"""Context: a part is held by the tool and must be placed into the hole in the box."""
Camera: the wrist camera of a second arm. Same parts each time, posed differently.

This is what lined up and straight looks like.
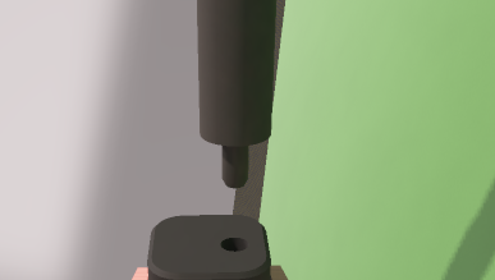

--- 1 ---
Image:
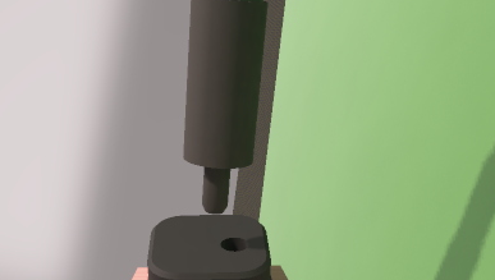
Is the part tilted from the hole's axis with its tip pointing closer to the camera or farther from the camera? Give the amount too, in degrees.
8° closer
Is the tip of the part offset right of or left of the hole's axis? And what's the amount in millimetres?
4.6 mm left
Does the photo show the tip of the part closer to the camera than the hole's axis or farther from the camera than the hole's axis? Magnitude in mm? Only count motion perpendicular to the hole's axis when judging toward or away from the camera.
1.9 mm closer
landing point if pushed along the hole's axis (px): (214, 248)

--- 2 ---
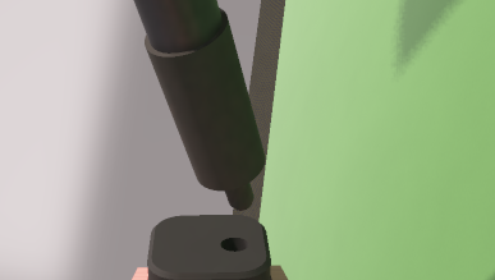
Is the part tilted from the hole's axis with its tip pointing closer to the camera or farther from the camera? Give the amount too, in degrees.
19° farther
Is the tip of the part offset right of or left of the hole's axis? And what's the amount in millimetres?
1.8 mm right
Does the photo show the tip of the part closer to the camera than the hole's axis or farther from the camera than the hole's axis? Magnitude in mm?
1.1 mm closer
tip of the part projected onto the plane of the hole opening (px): (242, 246)

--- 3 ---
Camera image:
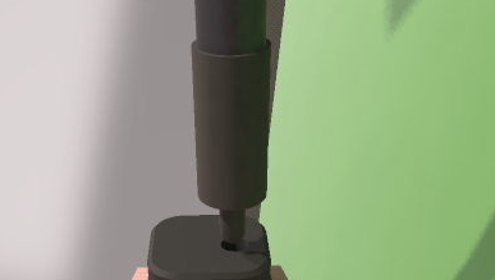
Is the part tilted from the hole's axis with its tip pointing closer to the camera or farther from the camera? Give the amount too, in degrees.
3° farther
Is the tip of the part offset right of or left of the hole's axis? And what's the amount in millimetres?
0.5 mm left
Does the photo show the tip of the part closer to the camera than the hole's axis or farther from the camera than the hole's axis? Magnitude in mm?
2.5 mm closer
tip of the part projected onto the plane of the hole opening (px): (232, 249)

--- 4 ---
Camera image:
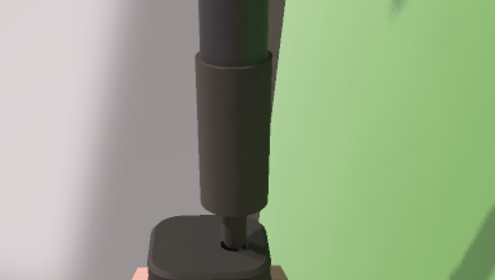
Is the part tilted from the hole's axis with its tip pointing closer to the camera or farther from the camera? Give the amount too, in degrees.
4° farther
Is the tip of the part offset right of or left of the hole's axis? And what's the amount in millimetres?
0.1 mm left
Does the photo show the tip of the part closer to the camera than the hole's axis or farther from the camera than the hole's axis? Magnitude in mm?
0.1 mm closer
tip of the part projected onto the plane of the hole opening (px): (234, 244)

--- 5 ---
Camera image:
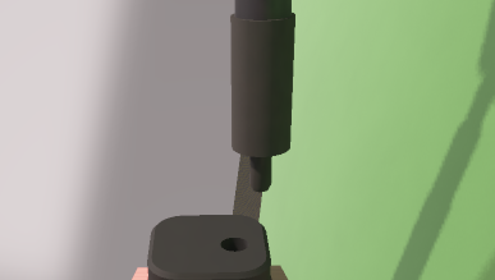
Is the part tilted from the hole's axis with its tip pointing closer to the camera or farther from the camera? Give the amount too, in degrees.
2° closer
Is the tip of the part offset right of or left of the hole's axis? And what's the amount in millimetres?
6.2 mm right
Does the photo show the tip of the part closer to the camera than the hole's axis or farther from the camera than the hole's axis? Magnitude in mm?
27.4 mm farther
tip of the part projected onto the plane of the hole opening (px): (260, 193)

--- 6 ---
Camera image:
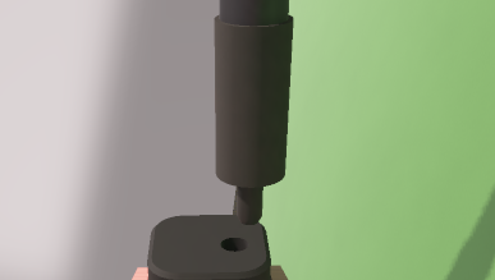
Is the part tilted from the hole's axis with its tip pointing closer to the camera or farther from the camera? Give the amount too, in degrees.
0°
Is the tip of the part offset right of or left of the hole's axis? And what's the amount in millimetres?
3.3 mm right
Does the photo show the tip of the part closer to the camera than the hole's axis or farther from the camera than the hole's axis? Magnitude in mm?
0.7 mm closer
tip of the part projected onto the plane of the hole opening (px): (248, 246)

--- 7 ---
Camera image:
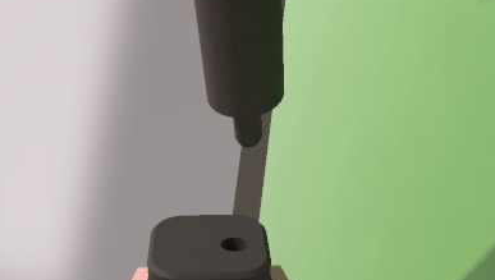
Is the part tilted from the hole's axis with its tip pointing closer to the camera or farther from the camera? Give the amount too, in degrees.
19° farther
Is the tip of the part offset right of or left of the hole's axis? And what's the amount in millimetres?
2.9 mm right
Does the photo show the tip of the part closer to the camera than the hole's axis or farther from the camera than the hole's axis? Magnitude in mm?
2.0 mm closer
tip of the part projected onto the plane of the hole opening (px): (247, 248)
